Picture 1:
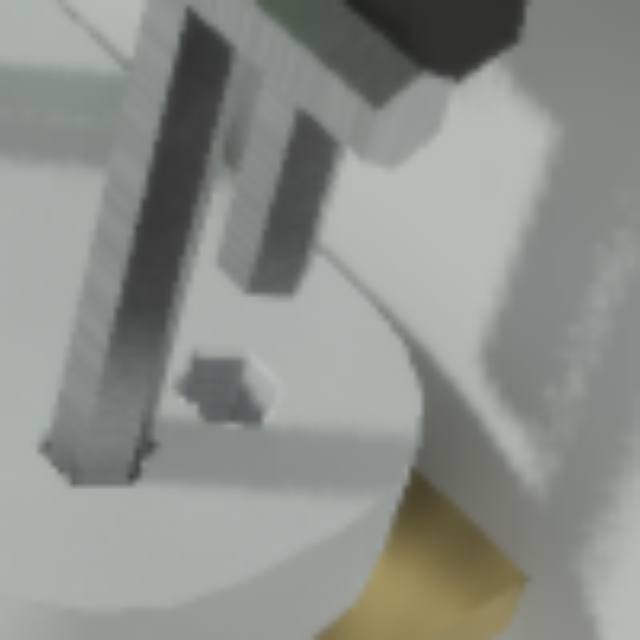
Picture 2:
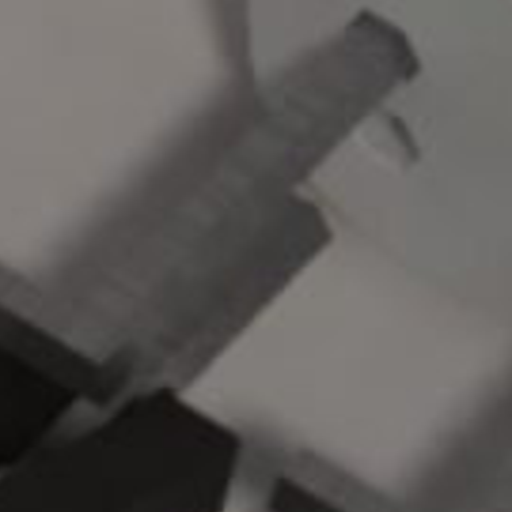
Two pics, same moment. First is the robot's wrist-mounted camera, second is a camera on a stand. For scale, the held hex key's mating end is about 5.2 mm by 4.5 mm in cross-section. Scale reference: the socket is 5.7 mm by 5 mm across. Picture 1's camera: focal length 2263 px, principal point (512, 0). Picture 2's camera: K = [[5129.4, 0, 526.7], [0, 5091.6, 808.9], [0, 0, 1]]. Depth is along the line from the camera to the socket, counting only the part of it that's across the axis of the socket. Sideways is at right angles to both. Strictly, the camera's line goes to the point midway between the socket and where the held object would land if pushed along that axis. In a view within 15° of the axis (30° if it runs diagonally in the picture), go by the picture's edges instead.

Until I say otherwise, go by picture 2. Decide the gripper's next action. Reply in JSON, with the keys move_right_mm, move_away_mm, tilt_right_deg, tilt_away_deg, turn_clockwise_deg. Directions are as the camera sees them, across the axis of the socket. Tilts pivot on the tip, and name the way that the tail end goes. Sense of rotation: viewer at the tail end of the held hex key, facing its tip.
{"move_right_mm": 0.0, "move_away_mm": 0.0, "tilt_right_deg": 0, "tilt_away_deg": 0, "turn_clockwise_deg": 0}
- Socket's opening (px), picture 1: (229, 386)
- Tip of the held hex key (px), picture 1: (262, 270)
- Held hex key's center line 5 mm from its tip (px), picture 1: (282, 197)
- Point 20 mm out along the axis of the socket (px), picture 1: (310, 95)
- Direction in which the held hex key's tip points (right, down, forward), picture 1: [-0.27, 0.81, 0.53]
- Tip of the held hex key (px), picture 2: (304, 215)
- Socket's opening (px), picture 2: (382, 135)
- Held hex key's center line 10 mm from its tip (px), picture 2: (209, 313)
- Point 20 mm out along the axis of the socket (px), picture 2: (194, 328)
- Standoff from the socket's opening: 0.8 cm
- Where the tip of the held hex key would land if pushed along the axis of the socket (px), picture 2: (382, 135)
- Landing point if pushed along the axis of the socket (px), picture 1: (229, 386)
